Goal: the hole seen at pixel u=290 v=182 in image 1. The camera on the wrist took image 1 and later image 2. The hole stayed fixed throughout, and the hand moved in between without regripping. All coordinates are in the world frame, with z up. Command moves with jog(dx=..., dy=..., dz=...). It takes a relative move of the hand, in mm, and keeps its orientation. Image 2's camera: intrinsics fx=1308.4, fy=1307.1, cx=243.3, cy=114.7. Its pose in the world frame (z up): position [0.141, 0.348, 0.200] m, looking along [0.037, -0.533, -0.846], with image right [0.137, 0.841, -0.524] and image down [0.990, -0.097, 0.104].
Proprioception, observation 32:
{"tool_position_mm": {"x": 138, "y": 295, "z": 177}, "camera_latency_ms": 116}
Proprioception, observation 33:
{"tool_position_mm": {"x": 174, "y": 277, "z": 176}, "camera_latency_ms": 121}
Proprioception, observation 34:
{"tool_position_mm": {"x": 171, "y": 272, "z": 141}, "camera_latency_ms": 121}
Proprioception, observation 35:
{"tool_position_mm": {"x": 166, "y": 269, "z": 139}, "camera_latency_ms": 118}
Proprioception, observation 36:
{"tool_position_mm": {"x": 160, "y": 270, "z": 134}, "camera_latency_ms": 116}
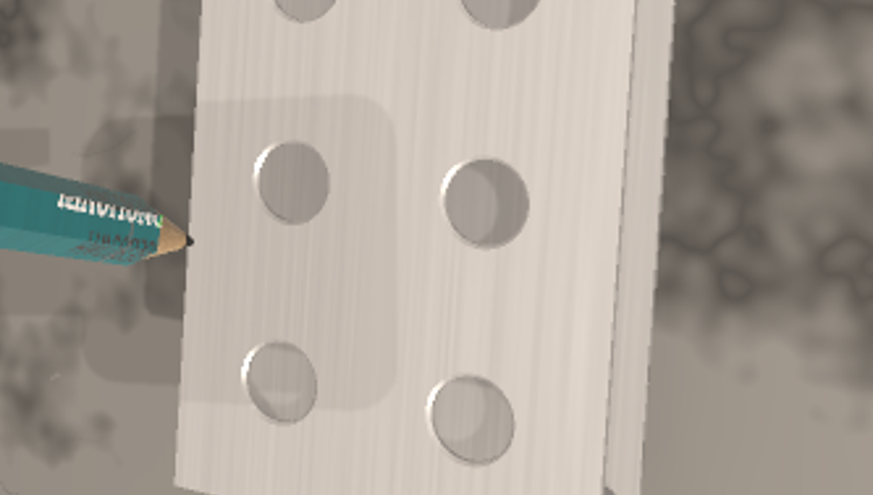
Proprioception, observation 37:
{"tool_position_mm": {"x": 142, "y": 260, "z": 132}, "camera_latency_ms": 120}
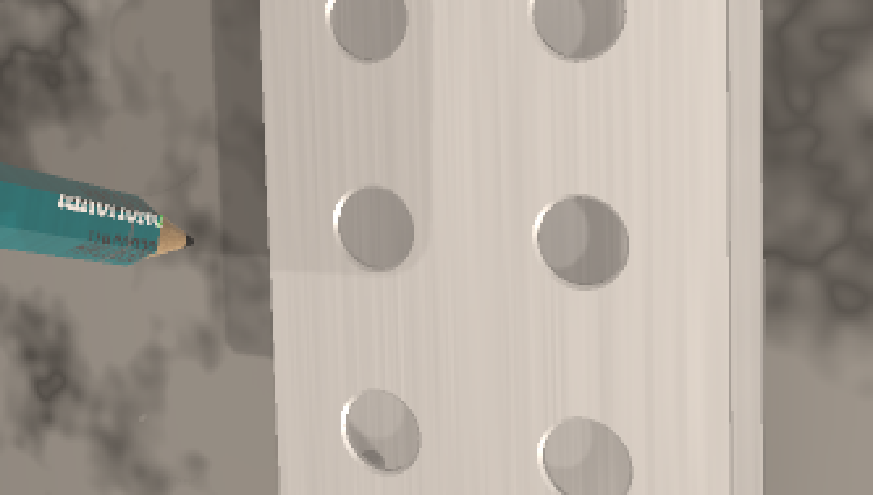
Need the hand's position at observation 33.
{"x": 174, "y": 277, "z": 176}
